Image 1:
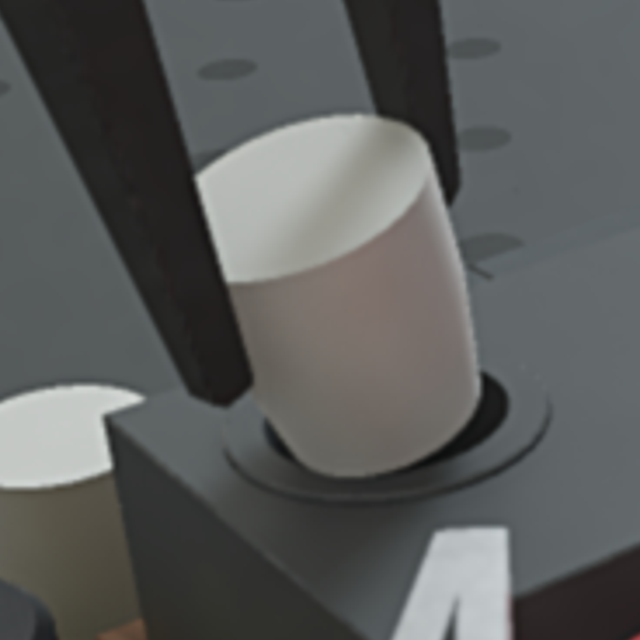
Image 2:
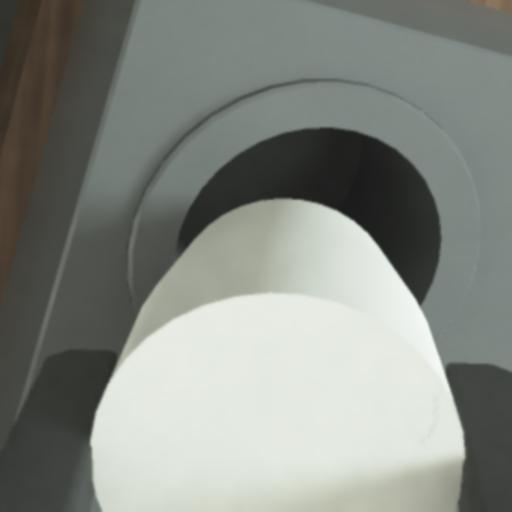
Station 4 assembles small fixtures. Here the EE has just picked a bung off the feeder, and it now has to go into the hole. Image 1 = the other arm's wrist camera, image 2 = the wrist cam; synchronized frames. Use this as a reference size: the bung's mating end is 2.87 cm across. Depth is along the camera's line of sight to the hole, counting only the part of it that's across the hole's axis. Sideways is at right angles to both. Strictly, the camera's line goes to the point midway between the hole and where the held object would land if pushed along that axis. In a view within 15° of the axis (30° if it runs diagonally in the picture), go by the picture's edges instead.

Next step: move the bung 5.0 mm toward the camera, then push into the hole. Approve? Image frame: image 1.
No. That move goes the wrong way. Tilt the bung's back end 12.3° right and 8.1° away from the camera, pivoting on its leading end. Move the bung 5.0 mm away from the camera. Then push it straight in.
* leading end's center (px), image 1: [384, 410]
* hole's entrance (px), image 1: [386, 413]
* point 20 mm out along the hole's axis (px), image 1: [366, 260]
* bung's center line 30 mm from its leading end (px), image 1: [297, 199]
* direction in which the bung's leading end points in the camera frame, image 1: [0.24, 0.73, 0.65]
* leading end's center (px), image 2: [284, 302]
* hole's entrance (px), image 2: [310, 257]
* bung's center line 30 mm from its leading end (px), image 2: [277, 460]
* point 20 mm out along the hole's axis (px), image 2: [365, 350]
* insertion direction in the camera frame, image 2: [-0.23, -0.35, 0.91]
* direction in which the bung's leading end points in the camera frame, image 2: [0.02, -0.31, 0.95]
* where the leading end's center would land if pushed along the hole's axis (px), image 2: [277, 289]
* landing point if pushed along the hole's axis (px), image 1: [387, 433]
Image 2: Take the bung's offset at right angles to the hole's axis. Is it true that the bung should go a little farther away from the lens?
No
